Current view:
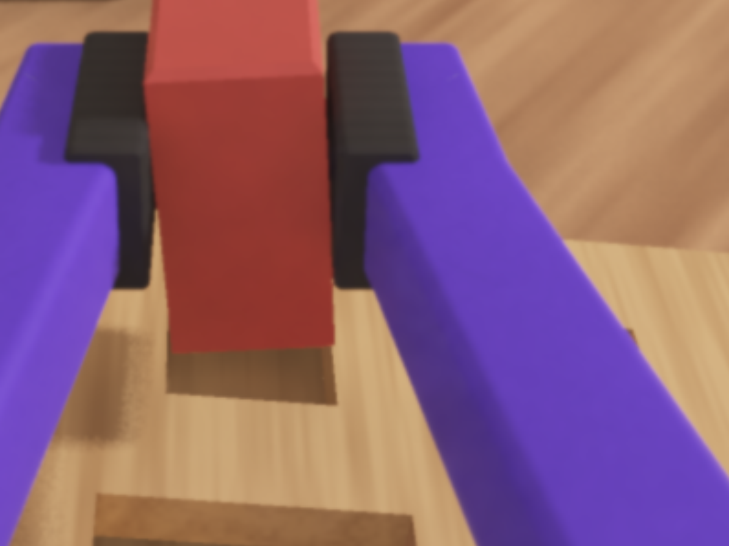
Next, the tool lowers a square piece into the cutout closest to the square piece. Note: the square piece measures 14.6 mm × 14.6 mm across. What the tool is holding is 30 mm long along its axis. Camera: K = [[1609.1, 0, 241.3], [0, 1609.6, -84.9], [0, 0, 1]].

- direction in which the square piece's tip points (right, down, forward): [0.06, 0.89, 0.45]
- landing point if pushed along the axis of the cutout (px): (240, 383)
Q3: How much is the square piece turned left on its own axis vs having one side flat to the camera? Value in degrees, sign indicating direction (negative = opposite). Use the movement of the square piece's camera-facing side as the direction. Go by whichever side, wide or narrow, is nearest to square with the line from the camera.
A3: 2
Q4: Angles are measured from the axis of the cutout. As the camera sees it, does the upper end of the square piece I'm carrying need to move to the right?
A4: Yes
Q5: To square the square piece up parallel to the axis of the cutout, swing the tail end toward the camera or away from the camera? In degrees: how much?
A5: 0 degrees
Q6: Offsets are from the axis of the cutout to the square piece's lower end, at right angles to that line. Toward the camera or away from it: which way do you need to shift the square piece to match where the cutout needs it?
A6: Away
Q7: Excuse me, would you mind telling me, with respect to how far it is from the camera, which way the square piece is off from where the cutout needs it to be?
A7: Too near the camera
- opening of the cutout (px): (249, 338)
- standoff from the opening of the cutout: 10 mm
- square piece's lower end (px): (253, 302)
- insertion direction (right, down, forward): [-0.12, 0.88, 0.47]
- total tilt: 10 degrees
